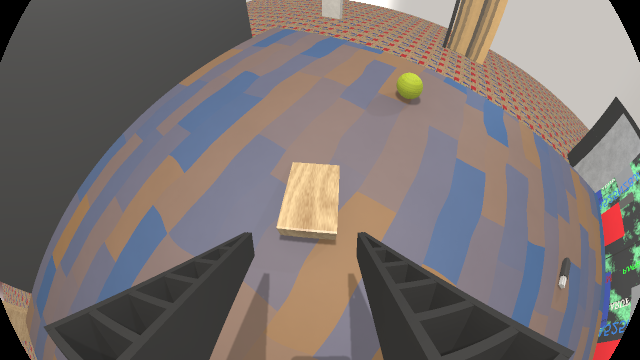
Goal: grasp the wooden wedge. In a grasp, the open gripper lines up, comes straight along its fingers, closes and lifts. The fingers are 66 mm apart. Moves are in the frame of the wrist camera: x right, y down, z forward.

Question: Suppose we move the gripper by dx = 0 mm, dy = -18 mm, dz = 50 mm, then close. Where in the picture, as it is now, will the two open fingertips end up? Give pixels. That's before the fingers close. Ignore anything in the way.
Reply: (270, 207) and (347, 206)

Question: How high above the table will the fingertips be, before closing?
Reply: 30 mm

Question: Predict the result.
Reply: The fingers miss it, and close on air.

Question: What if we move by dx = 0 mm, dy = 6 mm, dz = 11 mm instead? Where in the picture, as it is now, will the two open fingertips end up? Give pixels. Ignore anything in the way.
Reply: (258, 247) and (353, 248)

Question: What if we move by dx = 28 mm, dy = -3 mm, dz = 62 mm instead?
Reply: (303, 222) and (375, 220)

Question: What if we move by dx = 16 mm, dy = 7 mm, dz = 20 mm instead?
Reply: (283, 246) and (373, 244)

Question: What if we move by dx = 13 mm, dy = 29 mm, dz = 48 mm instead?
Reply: (285, 260) and (360, 259)
